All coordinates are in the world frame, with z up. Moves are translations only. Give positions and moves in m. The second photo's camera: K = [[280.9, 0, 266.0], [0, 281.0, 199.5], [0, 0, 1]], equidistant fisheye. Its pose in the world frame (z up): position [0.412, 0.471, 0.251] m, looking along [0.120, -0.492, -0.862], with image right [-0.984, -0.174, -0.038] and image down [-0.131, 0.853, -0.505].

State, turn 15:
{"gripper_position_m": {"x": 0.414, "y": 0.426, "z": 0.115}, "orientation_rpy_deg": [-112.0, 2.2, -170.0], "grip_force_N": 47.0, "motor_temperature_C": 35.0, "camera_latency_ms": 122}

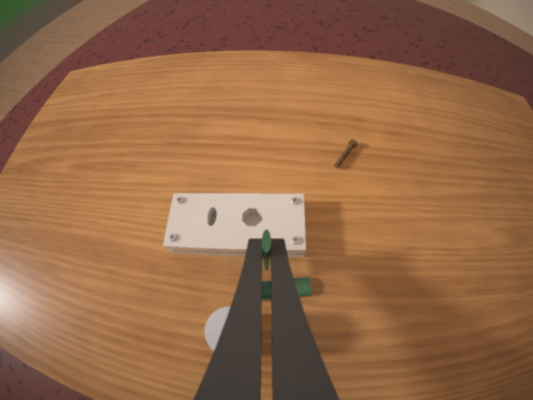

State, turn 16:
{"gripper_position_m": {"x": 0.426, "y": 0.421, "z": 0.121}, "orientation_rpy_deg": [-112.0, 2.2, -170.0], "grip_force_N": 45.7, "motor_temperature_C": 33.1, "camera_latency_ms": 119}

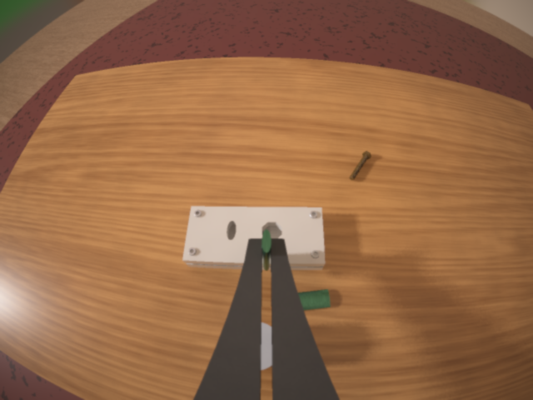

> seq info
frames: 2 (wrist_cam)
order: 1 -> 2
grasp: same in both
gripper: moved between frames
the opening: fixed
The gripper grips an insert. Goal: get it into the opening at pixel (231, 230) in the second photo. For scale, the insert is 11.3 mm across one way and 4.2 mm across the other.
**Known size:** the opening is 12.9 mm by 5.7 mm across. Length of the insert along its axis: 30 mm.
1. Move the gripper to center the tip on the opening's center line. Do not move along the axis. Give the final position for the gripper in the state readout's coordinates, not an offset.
{"x": 0.451, "y": 0.404, "z": 0.121}
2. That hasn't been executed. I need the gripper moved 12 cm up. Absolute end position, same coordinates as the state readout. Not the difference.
{"x": 0.426, "y": 0.421, "z": 0.241}
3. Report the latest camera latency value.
119 ms
